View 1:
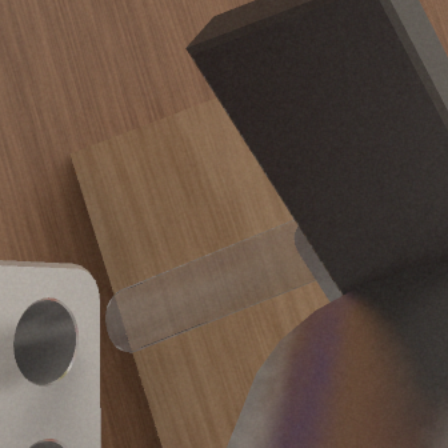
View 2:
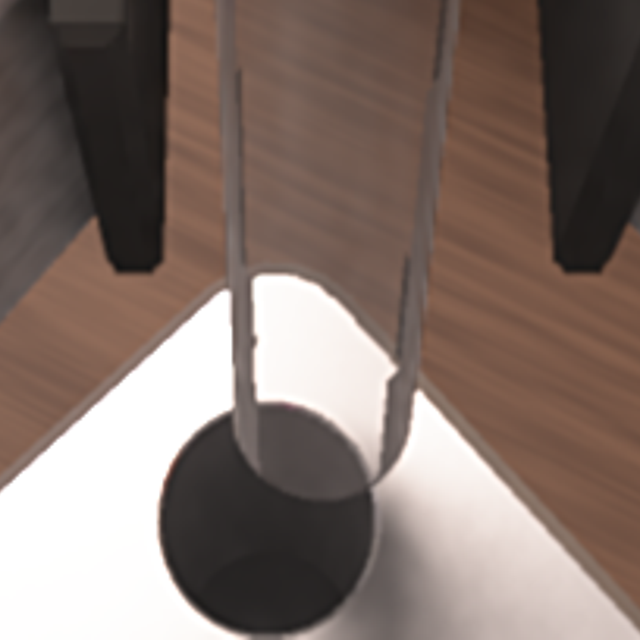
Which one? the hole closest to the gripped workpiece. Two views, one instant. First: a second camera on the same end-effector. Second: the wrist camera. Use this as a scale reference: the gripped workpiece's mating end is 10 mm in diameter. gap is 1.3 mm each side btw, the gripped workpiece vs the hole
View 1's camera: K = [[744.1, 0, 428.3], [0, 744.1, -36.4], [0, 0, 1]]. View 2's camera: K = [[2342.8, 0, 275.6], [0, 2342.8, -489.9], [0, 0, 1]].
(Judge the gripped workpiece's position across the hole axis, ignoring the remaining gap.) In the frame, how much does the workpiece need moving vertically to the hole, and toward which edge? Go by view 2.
2.8 mm, toward the bottom edge
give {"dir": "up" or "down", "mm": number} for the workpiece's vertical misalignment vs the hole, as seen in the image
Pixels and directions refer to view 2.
{"dir": "up", "mm": 2.8}
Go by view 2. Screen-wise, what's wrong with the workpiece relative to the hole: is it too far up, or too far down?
It's too far up on the screen.
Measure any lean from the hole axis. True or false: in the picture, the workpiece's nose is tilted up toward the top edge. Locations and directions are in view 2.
False
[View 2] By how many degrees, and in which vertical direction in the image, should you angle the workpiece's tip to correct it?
6.6° up
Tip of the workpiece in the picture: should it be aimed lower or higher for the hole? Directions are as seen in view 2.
higher
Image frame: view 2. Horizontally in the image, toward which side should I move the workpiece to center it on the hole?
The left.
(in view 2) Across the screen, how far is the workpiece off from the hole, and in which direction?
3.0 mm to the right
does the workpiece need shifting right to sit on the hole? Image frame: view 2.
no
